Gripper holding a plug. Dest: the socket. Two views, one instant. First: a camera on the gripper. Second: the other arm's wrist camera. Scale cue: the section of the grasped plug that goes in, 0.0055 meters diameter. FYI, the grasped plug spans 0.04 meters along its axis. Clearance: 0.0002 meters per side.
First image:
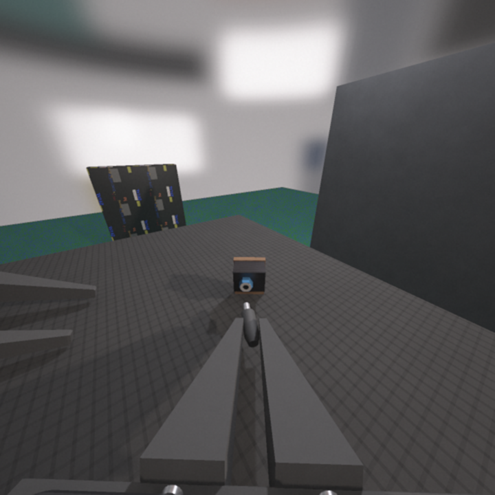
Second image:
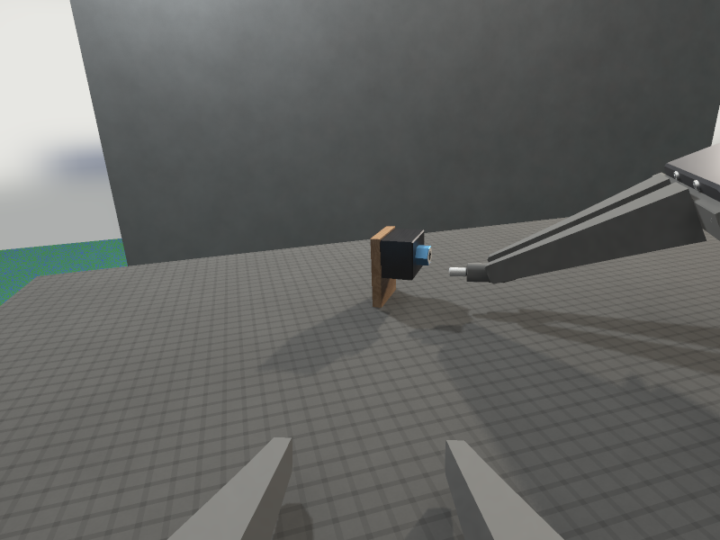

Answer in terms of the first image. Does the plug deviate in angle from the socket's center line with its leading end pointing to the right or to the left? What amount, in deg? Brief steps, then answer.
Leading end at (246, 304)
30 mm back along its center line: (251, 332)
If it were straight, that would be at (244, 332)
The difference has a component of 6.5 px to the right
At about 1.31 px/mm, that's 6.5 / 1.31 = 5.0 mm
Its tail end leans asin(5.0 / 30) = 10° that way, so its leading end points to the left
Answer: left, 10 degrees
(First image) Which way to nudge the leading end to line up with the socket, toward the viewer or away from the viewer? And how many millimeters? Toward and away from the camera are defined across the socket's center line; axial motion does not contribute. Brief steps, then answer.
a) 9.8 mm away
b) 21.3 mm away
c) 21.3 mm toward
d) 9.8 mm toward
The first image: leading end at (246, 304), socket at (245, 287)
The second image: leading end at (448, 271), socket at (429, 255)
Let g be the gap along the axis, d the offset away from the first image's camera, and s the offset to the right in the first image
s ≈ 0.9 mm
In the first image it looks 15.1 mm out along the axis: 0.63 g + 0.77 d = 15.1
In the second image it looks 12.4 mm out along the axis: 0.98 g + 0.05 d + 0.19 s = 12.4
Solving: g = 12.0 mm, d = 9.8 mm
Answer: d
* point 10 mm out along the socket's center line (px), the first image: (245, 294)
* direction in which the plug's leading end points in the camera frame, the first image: [-0.14, -0.46, 0.88]
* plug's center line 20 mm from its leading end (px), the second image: (482, 272)
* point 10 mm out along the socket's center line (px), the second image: (445, 256)
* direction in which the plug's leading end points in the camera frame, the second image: [-0.98, -0.03, 0.19]
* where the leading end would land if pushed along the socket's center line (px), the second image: (429, 270)
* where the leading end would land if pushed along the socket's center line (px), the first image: (246, 295)
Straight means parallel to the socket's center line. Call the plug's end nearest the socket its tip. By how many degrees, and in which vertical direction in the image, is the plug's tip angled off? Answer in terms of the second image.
3° down
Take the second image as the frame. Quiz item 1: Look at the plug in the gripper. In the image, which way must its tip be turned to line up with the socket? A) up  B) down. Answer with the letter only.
A
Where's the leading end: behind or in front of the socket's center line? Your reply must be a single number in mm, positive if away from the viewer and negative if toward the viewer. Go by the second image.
3.5
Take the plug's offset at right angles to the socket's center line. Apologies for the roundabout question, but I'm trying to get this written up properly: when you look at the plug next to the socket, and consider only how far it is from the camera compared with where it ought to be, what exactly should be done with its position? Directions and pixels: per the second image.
Move it closer to the camera
